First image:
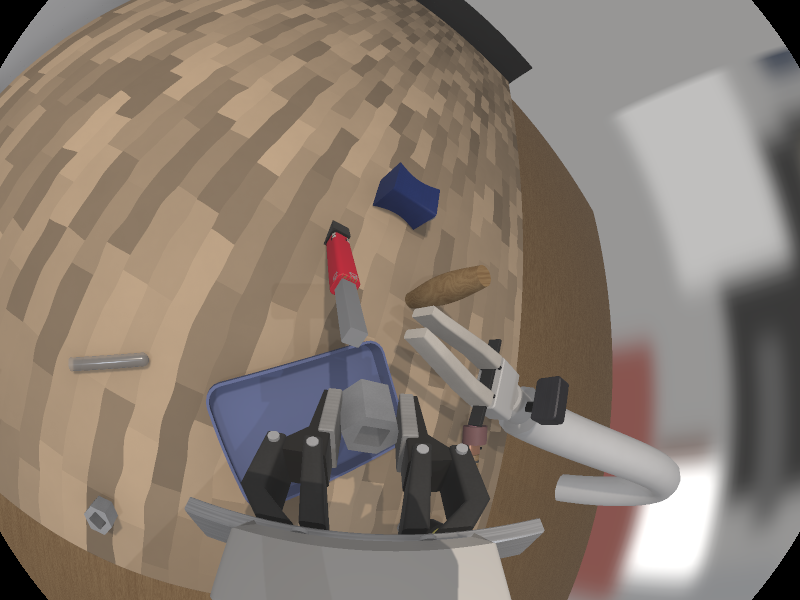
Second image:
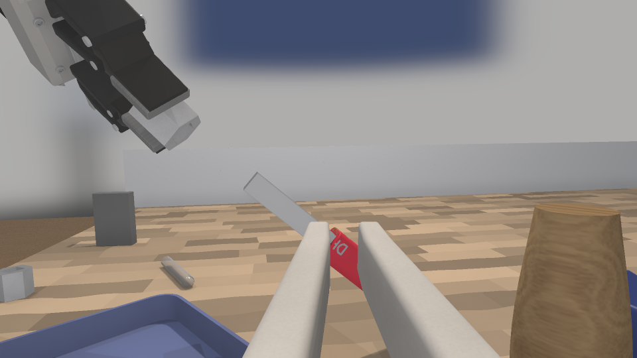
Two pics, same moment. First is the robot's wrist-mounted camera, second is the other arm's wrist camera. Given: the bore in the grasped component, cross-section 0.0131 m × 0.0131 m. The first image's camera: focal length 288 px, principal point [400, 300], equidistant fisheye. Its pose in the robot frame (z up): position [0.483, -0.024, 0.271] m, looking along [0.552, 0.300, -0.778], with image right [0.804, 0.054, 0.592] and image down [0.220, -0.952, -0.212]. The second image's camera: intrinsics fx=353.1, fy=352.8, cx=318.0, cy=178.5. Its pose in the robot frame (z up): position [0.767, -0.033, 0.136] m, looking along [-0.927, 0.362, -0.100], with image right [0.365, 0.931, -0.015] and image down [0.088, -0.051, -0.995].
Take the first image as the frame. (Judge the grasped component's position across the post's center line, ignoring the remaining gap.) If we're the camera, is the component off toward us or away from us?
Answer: away from us
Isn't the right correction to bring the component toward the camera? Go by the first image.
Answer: Yes
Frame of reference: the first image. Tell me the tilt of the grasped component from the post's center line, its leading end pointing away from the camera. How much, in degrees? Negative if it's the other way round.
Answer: 9
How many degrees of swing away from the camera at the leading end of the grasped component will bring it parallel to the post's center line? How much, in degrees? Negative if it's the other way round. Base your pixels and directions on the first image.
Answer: -9
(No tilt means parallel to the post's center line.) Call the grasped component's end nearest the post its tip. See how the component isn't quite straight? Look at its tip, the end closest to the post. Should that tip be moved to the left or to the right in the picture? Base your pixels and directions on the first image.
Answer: Left
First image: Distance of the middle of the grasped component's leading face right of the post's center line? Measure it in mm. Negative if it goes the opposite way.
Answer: -1
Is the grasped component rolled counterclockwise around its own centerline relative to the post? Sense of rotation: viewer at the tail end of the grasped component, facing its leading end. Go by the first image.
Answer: yes
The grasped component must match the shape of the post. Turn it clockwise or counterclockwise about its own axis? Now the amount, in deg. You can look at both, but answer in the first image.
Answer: clockwise, 9°
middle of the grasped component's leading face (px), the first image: [366, 398]
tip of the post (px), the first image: [354, 337]
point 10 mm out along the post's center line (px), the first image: [356, 348]
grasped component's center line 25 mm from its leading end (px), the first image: [371, 436]
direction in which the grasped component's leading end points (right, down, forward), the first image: [-0.18, -0.42, 0.89]
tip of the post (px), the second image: [250, 180]
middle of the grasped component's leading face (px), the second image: [183, 133]
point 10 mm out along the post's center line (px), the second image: [236, 169]
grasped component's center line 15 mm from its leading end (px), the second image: [163, 114]
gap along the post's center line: 45 mm
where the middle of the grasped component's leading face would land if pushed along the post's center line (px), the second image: [247, 184]
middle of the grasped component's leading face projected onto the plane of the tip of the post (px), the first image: [354, 341]
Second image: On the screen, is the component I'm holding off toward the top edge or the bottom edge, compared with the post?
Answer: bottom
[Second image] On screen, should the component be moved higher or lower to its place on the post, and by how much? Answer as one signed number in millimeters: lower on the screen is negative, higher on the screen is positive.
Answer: +2 mm
